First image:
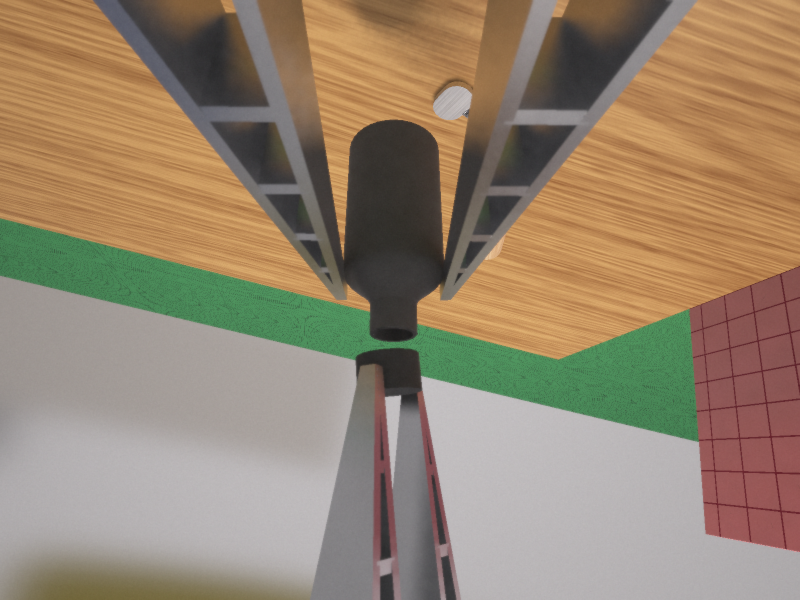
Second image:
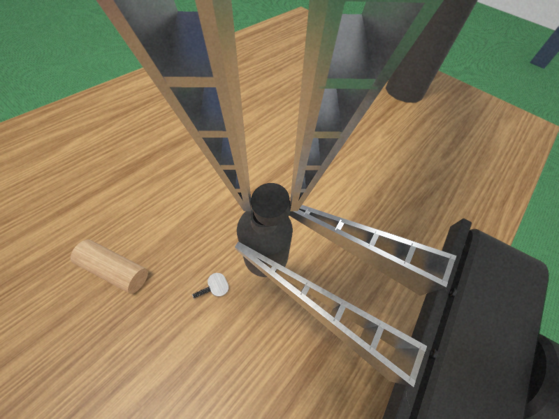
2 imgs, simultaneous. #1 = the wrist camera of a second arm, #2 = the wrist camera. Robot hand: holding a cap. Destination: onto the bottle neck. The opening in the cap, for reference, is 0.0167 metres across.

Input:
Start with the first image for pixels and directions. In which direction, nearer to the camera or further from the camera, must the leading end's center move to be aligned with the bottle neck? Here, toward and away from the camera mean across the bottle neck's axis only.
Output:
further

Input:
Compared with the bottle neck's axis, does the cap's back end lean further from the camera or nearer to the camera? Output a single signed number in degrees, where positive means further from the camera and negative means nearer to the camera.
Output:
4

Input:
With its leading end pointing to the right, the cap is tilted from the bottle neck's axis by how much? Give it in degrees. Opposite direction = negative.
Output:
-5

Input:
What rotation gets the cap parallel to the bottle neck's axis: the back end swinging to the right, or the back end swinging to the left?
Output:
left

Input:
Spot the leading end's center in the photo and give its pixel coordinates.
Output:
[387, 355]

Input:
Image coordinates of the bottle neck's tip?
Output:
[393, 335]

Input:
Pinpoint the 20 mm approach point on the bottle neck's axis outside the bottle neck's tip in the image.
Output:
[393, 398]

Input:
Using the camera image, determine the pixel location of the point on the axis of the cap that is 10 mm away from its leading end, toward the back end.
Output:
[389, 388]

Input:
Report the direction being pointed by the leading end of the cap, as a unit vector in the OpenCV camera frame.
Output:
[-0.08, -0.94, 0.33]

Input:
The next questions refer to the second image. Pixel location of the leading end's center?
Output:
[272, 209]

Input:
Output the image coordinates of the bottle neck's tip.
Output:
[264, 214]

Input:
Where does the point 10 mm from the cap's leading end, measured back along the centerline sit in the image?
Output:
[270, 201]

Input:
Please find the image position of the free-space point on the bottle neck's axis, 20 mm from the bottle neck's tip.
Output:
[263, 197]

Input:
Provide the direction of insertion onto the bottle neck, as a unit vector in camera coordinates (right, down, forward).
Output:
[-0.03, 0.44, 0.90]

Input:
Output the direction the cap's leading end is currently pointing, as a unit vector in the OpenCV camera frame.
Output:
[0.07, 0.41, 0.91]

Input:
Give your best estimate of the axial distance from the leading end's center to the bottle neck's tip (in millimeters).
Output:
7.8 mm

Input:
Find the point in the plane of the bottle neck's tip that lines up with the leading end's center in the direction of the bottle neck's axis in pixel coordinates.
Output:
[272, 215]

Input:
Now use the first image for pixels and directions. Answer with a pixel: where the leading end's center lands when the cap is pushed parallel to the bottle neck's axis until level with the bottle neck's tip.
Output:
[387, 330]

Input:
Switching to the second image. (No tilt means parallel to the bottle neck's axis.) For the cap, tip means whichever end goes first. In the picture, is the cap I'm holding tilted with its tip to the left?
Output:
No

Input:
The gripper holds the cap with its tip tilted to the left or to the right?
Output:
The tip is tilted to the right.

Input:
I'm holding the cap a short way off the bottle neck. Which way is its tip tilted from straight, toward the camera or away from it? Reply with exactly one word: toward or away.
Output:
away
